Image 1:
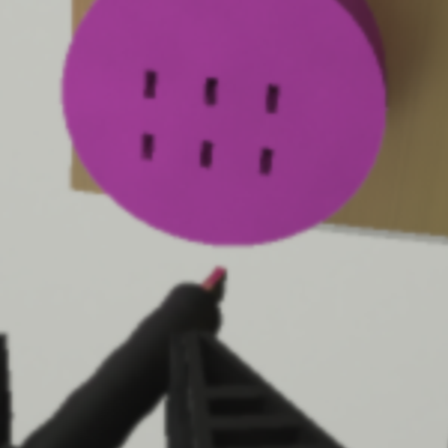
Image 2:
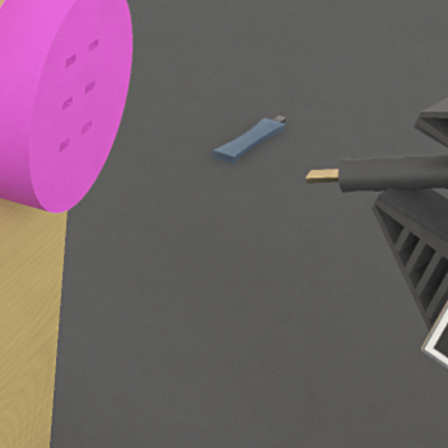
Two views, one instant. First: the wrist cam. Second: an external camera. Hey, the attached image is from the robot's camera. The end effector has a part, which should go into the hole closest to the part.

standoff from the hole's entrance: 62.1 mm
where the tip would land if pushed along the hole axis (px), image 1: [267, 92]
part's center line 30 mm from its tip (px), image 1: [116, 399]

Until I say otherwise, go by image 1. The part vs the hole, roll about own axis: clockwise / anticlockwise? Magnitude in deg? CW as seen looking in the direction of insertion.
Can't tell exactly from this view: somewhere between 5° clockwise and 24° anticlockwise. A closer look or another angle would help.
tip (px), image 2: [308, 176]

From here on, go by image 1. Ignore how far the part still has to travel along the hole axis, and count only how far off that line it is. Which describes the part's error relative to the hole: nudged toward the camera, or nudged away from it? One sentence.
It's nudged toward the camera.
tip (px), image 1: [221, 282]
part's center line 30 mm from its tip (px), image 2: [429, 171]
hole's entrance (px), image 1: [272, 98]
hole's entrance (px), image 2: [86, 127]
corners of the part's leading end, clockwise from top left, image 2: [311, 170], [312, 175], [306, 183], [305, 177]

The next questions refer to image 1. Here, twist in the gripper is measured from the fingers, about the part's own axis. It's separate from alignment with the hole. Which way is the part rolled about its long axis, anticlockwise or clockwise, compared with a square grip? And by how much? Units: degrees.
Unclear from this view: probably between 23° clockwise and 5° anticlockwise. A closer look or another angle would help.

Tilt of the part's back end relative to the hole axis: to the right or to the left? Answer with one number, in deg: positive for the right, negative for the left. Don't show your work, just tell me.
-17

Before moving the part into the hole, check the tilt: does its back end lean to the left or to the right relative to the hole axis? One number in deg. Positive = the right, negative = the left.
-17

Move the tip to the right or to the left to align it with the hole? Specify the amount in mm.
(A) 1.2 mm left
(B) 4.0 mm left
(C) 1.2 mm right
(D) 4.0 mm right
C
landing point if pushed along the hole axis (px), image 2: [89, 122]

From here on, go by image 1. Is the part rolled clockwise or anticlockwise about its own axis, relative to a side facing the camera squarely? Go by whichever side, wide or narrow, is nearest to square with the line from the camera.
anticlockwise
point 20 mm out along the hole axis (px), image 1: [261, 149]
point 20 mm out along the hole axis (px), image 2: [154, 144]
